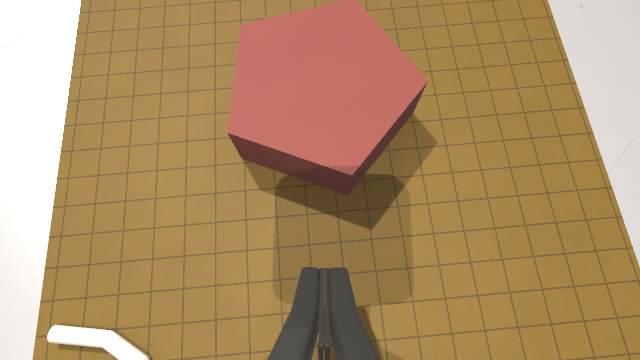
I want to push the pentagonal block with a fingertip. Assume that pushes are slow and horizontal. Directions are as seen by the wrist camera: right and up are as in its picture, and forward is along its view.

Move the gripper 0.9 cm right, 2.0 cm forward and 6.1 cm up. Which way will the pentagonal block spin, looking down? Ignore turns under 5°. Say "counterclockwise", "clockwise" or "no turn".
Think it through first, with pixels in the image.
The push goes from [324, 279] to [345, 120].
In the image, it goes mostly up.
The center of mass is at [320, 95]. Projected to the push's height, it's at [320, 88].
The push's line passes right of the center of mass.
Pushing up, right of the center of mass, turns it counterclockwise.
Answer: counterclockwise
